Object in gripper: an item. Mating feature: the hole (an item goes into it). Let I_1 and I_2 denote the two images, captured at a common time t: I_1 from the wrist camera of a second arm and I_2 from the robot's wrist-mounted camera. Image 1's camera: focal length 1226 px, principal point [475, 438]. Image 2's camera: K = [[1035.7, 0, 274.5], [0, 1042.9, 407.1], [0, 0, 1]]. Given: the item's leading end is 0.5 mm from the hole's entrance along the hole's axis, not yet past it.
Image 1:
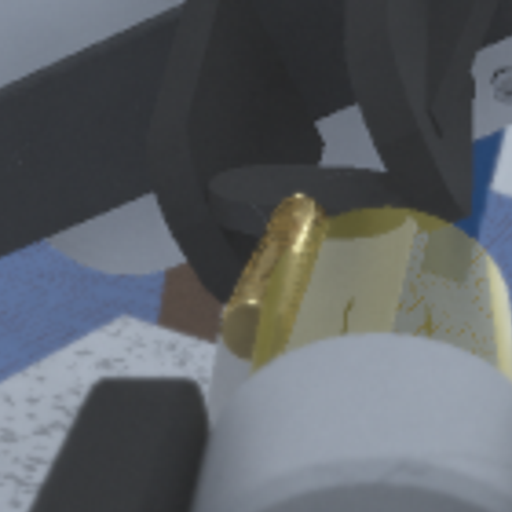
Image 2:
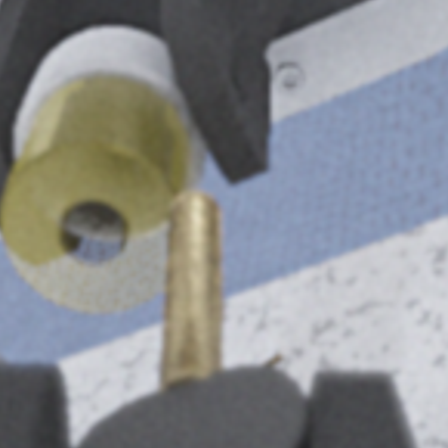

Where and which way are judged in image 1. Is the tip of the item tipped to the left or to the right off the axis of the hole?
left
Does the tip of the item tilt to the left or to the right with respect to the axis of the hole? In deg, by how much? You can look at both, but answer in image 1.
4° left
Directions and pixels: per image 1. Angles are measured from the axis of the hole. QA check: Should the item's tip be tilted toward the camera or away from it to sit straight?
The tip should be tilted 6° away from the camera.
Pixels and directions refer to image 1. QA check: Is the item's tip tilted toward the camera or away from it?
The tip is tilted 6° toward the camera.
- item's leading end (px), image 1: [253, 333]
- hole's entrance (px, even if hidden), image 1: [387, 318]
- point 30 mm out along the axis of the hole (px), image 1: [393, 152]
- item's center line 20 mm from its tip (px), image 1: [293, 239]
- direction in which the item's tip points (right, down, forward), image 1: [-0.01, 0.48, -0.88]
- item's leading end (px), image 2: [196, 213]
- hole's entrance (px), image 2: [94, 234]
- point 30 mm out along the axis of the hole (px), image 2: [52, 427]
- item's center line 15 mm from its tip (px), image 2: [193, 315]
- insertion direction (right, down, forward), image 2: [-0.05, -0.57, 0.82]
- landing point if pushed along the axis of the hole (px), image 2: [196, 211]
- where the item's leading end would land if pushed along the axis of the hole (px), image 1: [252, 336]
